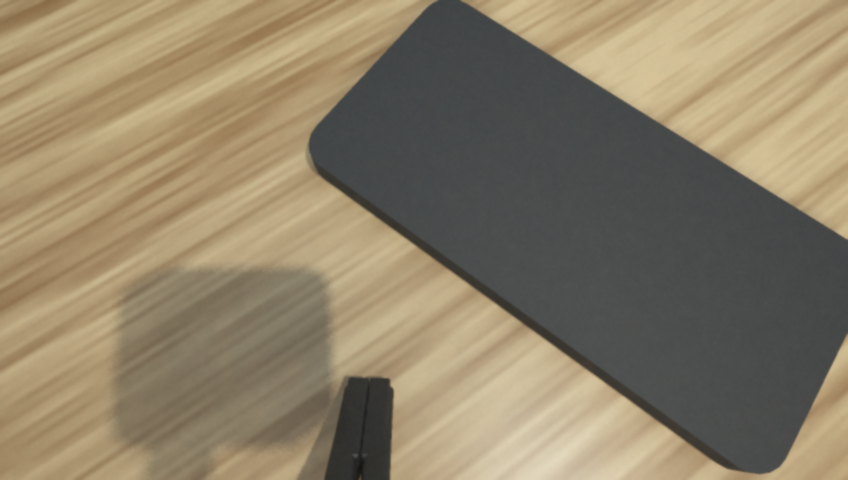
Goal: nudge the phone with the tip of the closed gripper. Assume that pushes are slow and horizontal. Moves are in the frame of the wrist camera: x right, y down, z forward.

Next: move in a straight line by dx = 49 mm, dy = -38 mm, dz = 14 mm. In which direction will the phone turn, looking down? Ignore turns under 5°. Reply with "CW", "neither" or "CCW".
neither
